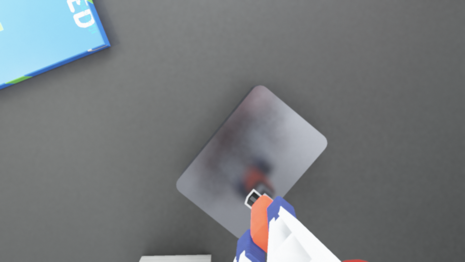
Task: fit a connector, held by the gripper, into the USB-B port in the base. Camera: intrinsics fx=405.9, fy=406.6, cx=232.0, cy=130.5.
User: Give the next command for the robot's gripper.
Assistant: Swing the connector's back end 3° to the right, pivoting on its tip. Shift the connector 6.0 mm to the left. Then push it straight in.
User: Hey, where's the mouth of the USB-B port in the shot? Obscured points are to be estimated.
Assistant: (255, 201)
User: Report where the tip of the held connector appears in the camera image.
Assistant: (265, 202)
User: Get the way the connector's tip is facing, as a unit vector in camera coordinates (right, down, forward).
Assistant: [0.06, -0.15, 0.99]
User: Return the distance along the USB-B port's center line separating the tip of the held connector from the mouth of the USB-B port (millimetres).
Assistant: 4.7
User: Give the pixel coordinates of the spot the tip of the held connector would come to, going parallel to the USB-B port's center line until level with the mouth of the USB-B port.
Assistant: (265, 199)
